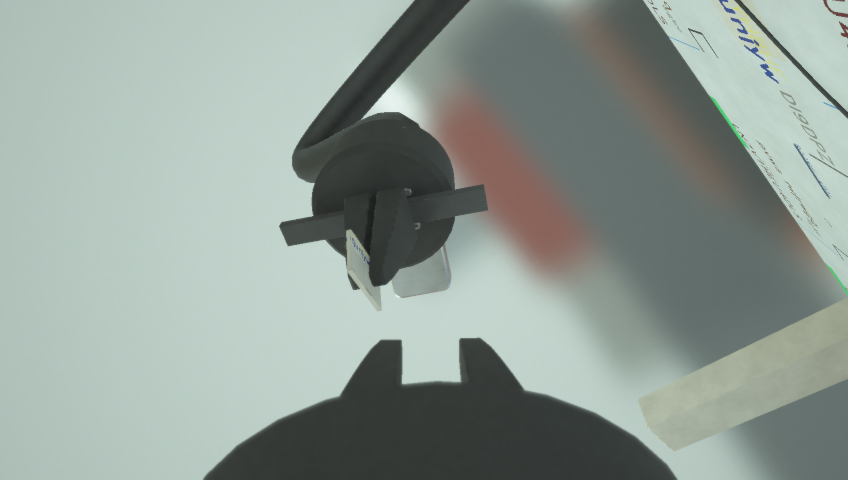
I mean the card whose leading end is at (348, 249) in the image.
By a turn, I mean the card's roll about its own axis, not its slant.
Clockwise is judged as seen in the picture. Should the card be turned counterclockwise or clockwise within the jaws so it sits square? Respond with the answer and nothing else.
clockwise
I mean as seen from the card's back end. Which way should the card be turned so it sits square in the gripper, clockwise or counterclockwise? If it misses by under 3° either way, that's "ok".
counterclockwise
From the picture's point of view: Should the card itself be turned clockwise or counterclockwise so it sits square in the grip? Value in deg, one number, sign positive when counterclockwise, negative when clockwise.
-6
